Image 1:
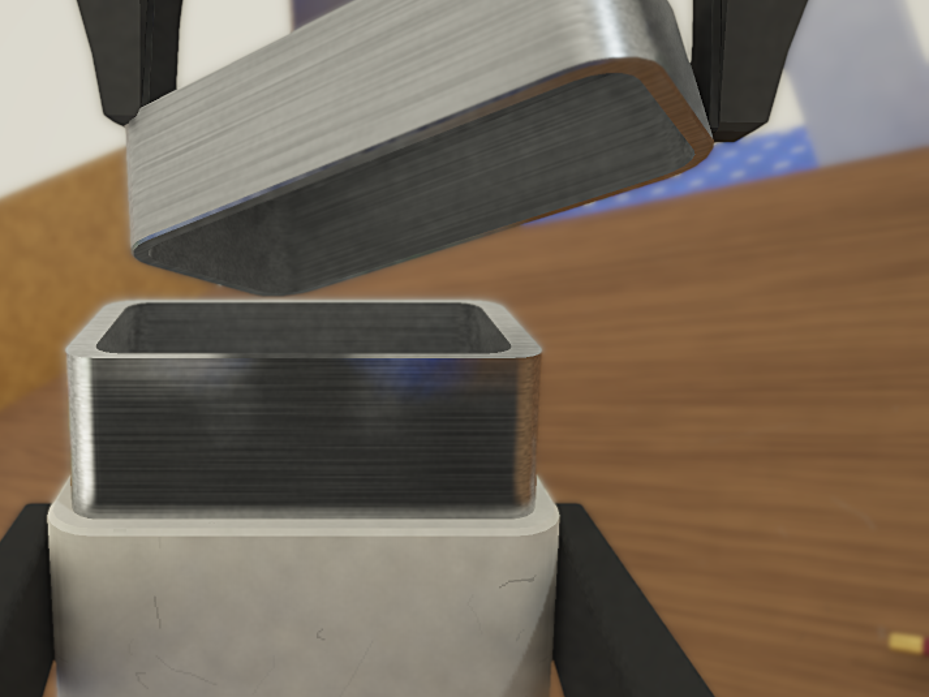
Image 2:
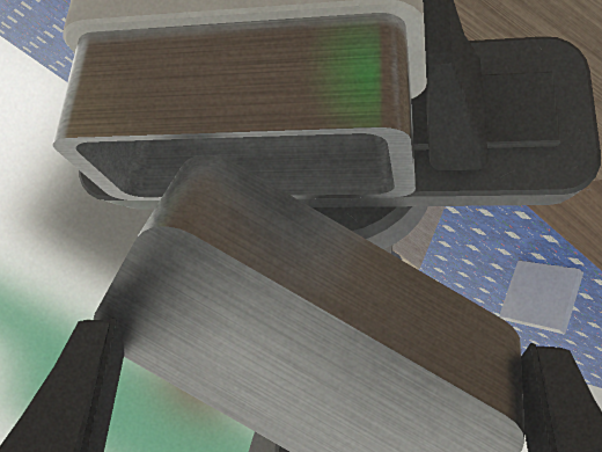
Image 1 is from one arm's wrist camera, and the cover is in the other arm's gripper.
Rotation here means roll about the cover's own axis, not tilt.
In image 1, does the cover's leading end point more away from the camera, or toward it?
Toward
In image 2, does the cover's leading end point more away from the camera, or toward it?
Away
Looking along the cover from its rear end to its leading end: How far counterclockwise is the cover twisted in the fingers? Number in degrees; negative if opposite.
-25
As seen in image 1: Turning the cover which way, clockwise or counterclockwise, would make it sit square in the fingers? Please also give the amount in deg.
25 degrees clockwise
